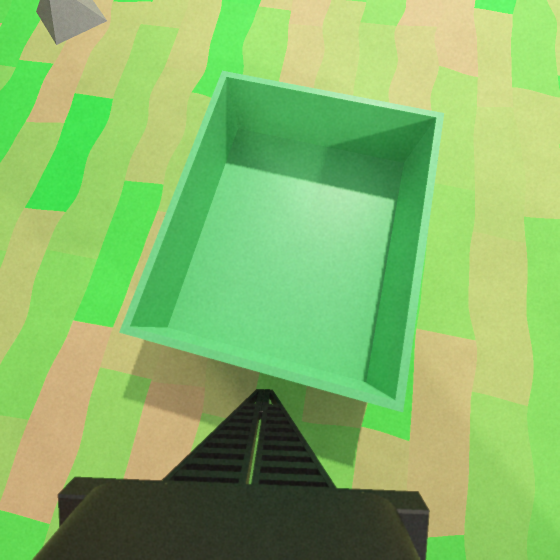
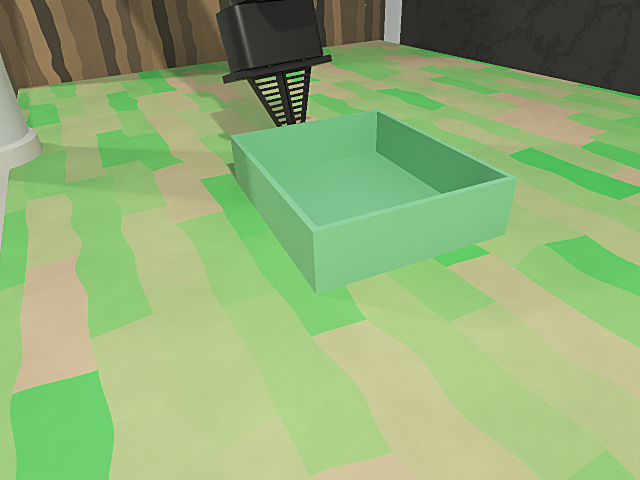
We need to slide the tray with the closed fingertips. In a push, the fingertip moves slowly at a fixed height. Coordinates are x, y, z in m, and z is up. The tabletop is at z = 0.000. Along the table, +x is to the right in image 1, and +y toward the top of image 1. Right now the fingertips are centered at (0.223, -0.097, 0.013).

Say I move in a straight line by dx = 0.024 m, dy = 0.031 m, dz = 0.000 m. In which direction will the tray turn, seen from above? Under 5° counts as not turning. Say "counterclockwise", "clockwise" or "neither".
counterclockwise

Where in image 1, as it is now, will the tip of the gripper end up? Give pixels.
(306, 335)

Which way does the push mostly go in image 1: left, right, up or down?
up
